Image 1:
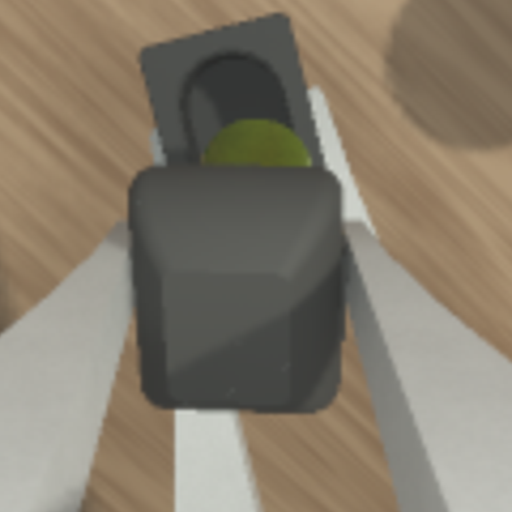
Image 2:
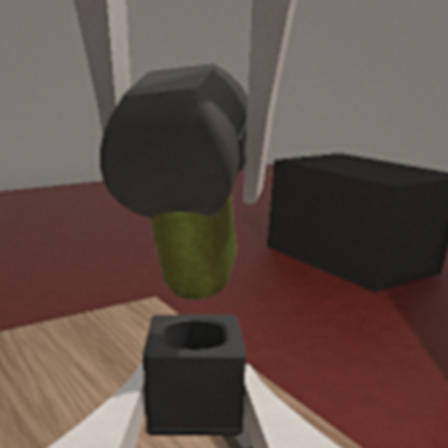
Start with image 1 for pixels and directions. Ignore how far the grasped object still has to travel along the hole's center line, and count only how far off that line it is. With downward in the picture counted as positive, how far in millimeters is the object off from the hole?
+9.2 mm
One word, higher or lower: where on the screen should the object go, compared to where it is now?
higher
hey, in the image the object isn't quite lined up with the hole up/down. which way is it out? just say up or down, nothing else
down
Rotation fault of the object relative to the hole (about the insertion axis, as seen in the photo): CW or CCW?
CW
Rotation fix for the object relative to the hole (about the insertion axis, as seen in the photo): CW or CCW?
CCW
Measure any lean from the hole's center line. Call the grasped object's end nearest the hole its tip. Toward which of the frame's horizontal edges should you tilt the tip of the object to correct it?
Toward the bottom edge
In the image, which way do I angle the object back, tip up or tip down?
Tip down
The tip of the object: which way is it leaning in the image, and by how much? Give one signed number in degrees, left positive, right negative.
-4°
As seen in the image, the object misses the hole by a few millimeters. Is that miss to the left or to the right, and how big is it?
To the right, 4.7 mm
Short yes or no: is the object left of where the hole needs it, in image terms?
No
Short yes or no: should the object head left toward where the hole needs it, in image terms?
Yes
